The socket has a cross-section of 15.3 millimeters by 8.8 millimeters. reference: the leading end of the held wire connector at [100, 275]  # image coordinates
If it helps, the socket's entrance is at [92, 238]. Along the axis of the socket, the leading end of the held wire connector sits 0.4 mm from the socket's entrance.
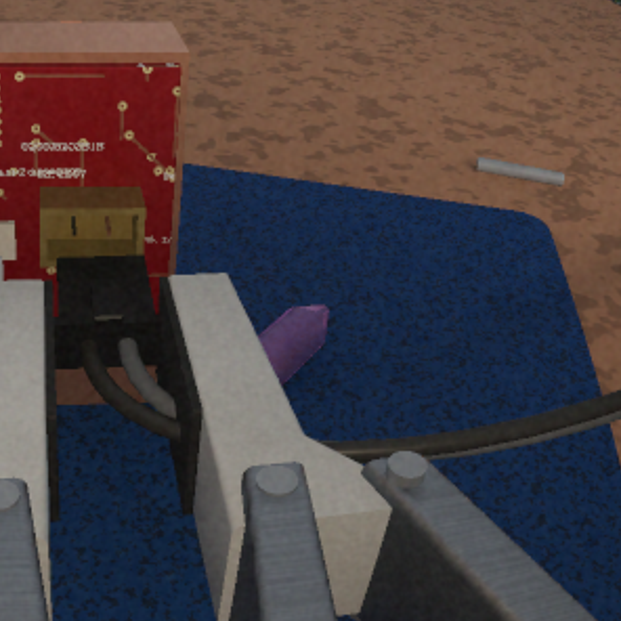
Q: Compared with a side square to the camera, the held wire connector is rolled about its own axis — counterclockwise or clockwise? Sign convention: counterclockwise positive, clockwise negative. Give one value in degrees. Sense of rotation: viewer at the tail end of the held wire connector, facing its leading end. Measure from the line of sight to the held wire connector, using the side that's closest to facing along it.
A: -5
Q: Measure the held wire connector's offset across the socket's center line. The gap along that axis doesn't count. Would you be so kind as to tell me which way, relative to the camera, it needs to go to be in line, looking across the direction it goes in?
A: Toward the camera
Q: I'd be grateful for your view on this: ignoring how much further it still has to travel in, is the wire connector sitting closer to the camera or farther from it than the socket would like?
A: farther
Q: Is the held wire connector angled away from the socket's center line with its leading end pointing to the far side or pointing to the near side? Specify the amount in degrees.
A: 4° to the near side
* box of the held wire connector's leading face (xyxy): [56, 253, 144, 296]
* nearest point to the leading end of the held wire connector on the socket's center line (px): [92, 239]
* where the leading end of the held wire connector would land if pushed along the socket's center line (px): [100, 274]
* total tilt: 4°
